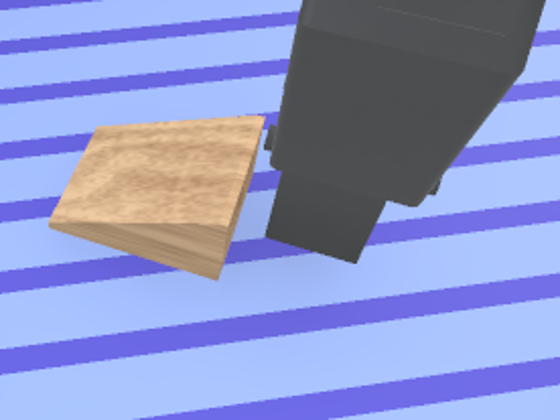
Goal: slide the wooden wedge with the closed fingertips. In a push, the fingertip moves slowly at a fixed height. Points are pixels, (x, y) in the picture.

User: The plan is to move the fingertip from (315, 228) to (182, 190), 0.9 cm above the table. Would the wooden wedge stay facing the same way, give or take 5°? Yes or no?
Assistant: Yes
